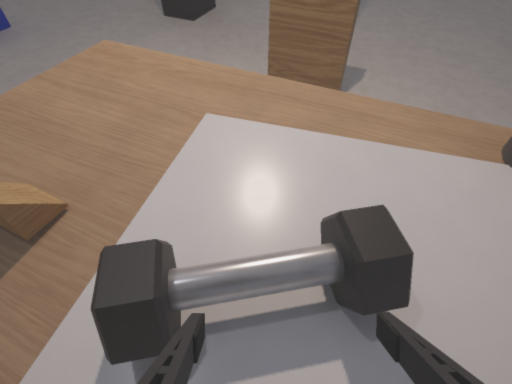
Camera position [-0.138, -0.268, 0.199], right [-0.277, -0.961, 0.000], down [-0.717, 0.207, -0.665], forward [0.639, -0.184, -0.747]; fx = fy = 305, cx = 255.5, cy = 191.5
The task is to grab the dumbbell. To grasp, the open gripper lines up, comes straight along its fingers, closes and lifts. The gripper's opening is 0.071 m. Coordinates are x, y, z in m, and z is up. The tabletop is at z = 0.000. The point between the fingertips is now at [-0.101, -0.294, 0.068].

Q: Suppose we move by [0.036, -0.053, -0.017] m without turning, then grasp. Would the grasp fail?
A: Yes
